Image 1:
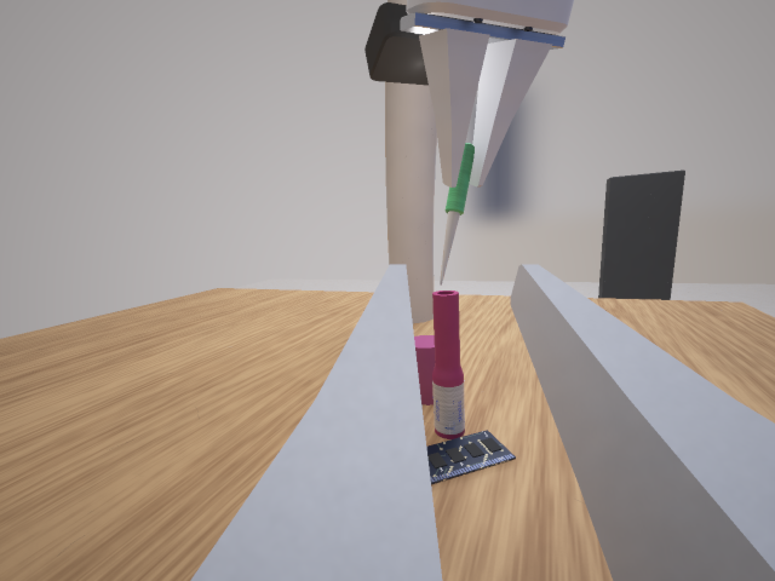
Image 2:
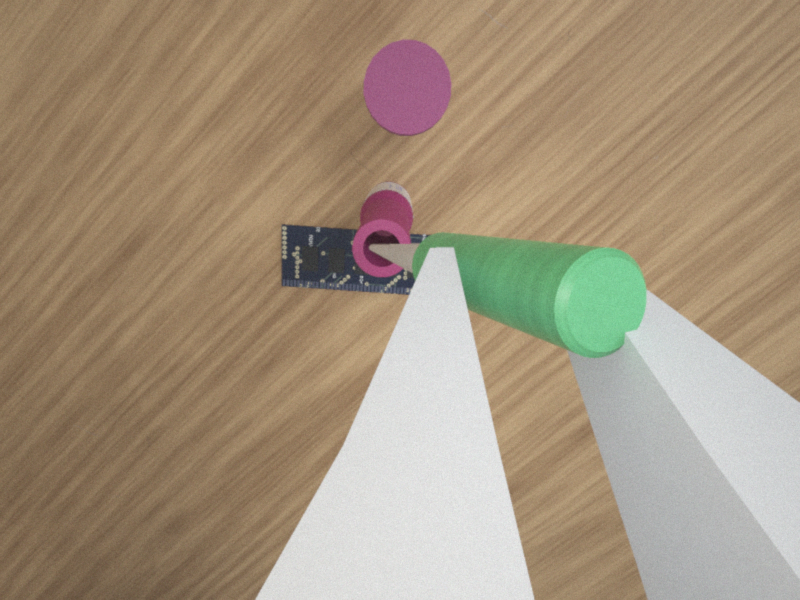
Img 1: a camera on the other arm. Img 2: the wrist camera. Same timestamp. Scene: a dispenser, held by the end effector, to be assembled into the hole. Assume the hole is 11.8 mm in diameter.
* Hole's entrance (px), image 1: (445, 292)
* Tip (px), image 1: (440, 284)
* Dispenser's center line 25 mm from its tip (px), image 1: (447, 250)
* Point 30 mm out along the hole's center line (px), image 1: (444, 250)
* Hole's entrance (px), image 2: (381, 248)
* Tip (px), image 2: (371, 247)
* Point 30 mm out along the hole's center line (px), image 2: (378, 273)
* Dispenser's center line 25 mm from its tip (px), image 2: (398, 254)
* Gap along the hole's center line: 6 mm
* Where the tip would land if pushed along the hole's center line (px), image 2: (372, 243)
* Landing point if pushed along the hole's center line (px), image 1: (440, 293)
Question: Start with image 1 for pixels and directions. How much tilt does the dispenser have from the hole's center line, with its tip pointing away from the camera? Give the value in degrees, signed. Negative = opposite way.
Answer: -16
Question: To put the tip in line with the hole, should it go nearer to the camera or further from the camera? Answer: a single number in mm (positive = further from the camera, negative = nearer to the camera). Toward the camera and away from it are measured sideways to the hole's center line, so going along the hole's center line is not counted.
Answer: 0
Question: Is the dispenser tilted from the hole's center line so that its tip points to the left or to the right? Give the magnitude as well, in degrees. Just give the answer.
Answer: 12 degrees left
